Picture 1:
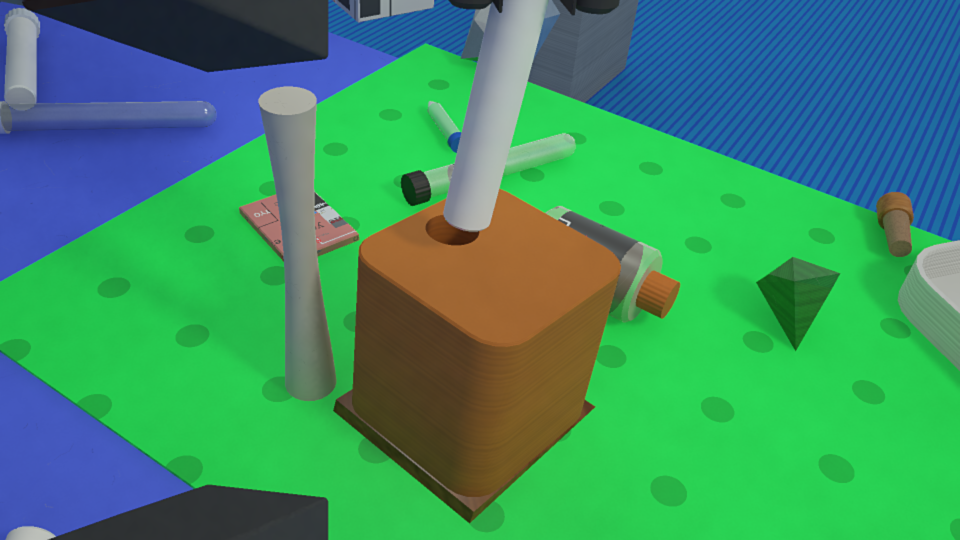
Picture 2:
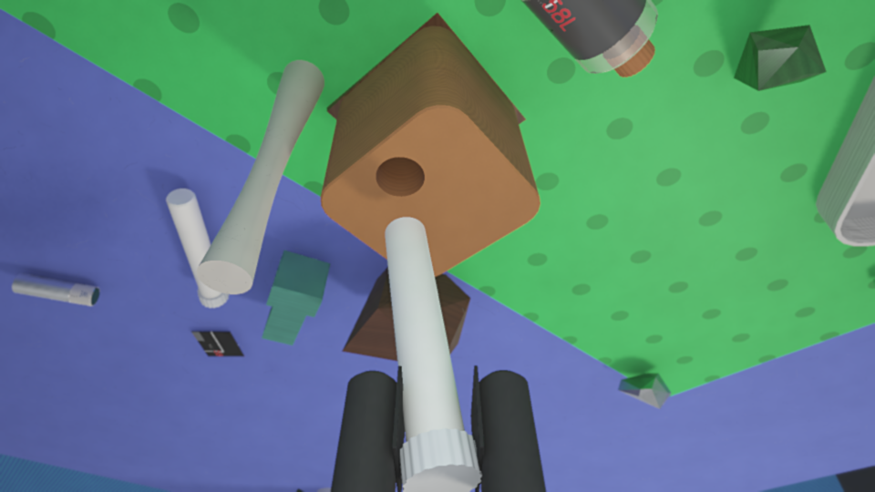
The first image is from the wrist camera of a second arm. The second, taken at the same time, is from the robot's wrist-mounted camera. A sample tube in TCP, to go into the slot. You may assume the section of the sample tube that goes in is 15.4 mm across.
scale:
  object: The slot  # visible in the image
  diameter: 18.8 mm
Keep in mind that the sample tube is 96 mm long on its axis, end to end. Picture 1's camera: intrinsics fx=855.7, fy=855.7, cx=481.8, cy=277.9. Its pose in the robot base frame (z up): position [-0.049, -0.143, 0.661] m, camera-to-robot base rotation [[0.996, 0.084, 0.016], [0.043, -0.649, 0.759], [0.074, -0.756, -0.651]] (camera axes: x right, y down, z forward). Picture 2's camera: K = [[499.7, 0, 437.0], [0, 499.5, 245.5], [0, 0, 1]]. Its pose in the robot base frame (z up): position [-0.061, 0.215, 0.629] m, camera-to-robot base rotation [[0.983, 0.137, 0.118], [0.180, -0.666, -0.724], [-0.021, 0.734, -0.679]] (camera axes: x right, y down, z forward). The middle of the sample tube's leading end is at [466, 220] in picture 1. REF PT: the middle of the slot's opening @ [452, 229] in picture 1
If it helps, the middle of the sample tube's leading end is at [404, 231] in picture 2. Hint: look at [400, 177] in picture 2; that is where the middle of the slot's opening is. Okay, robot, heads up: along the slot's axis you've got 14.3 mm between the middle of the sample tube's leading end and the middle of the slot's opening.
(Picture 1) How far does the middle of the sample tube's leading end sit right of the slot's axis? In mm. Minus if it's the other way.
+4.1
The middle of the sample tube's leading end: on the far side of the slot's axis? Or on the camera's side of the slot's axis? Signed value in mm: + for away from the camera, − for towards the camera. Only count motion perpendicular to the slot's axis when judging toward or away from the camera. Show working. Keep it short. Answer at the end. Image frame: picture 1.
Picture 1: tip at [466, 220], slot at [452, 229]
Picture 2: tip at [404, 231], slot at [400, 177]
Let g be the gap along the axis, d the offset away from picture 1's camera, and s the offset to the right in picture 1
s ≈ 4.1 mm
In picture 1 it looks 3.6 mm out along the axis: 0.83 g + 0.56 d = 3.6
In picture 2 it looks 20.5 mm out along the axis: 0.6 g - 0.8 d + 0.09 s = 20.5
Solving: g = 14.2 mm, d = -14.5 mm
Answer: -14.5
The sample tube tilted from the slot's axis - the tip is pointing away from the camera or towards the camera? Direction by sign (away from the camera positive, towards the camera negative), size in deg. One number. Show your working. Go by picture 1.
If it were straight, the sample tube would be seen about 56° from end-on
It's seen about 61° from end-on
Its back end leans 61 - 56 = 5° away from the camera, so its tip points towards the camera
Answer: -5
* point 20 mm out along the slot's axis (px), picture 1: [458, 180]
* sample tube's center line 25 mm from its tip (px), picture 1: [483, 150]
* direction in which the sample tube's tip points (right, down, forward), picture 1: [-0.22, 0.82, 0.53]
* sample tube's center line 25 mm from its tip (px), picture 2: [411, 276]
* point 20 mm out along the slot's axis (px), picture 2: [399, 211]
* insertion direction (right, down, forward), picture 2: [-0.03, -0.70, 0.71]
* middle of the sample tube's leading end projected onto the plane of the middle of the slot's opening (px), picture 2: [405, 207]
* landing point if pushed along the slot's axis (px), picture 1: [461, 255]
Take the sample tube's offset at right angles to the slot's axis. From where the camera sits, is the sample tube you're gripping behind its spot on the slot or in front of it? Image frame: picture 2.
Behind
